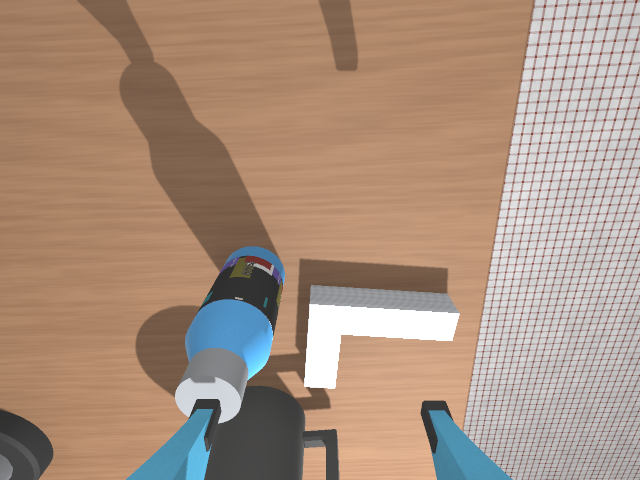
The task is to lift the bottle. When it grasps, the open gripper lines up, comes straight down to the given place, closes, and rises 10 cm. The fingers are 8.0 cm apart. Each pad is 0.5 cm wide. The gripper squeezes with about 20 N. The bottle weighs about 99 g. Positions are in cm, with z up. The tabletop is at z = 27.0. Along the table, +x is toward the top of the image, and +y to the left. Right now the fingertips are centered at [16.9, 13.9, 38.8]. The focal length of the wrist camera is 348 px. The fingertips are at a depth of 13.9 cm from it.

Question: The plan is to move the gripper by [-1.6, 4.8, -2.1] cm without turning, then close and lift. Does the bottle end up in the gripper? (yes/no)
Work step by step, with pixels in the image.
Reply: Open fingertips: [135, 392] and [304, 393]
Their height above the table: 9.7 cm
Way in: clear.
The fingers overlap it by 1.4 cm from their tips.
Width at the pads: 2.4 cm
Once gripped, the pads press on it about 15° from head-on.
Weight: about 99 g
Center of mass: [240, 313], 1.1 cm horizontally from the middle of where it's gripped
The pads can hold that.
Answer: yes

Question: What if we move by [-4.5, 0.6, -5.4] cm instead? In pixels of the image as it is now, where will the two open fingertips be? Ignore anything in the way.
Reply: [243, 384] and [377, 385]

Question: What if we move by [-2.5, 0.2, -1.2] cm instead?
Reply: [230, 423] and [403, 425]

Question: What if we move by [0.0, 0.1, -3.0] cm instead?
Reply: [235, 353] and [402, 354]
